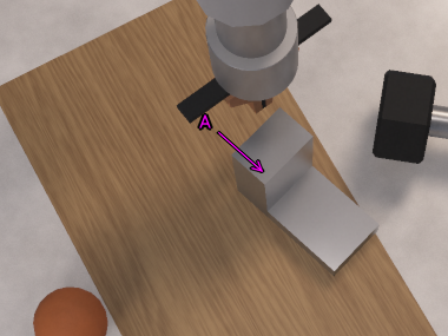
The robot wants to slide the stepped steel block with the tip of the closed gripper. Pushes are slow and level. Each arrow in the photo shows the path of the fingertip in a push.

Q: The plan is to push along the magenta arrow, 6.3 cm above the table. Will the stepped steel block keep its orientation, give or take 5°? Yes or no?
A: No
